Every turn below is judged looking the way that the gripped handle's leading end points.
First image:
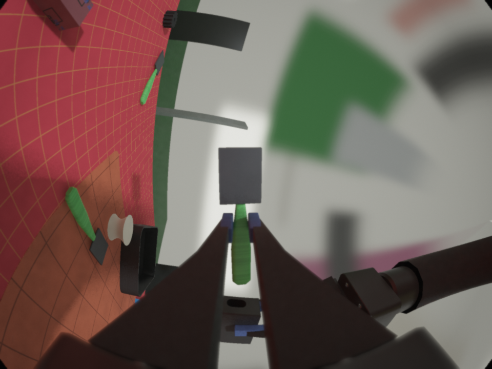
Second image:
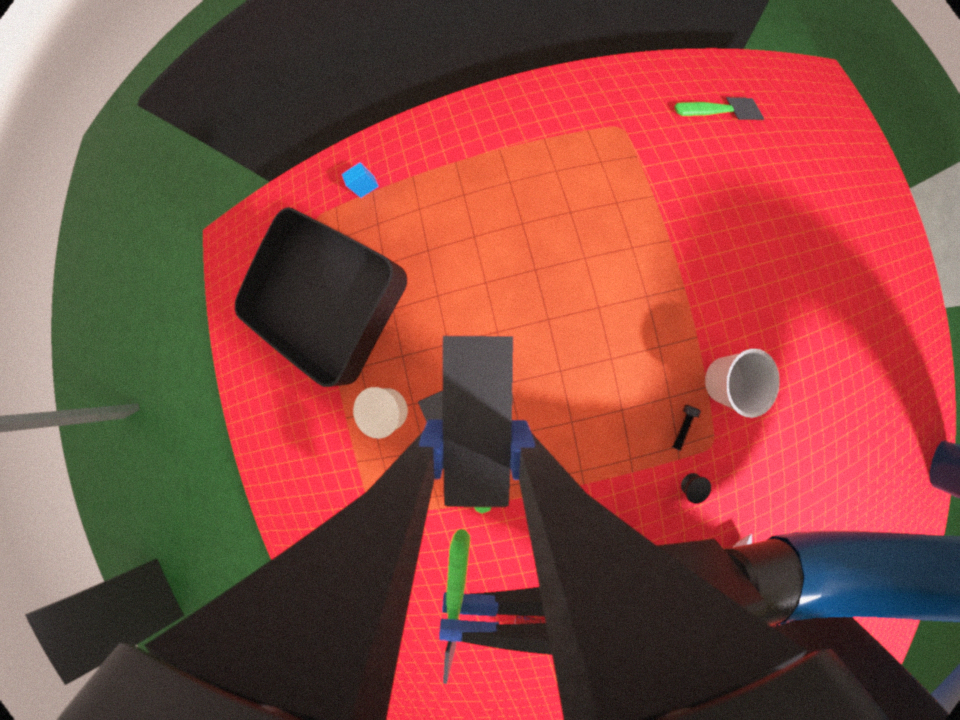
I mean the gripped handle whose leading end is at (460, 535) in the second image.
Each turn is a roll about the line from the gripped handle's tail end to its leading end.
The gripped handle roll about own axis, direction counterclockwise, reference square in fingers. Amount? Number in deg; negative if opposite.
+8
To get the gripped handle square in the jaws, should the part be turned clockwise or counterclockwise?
Clockwise
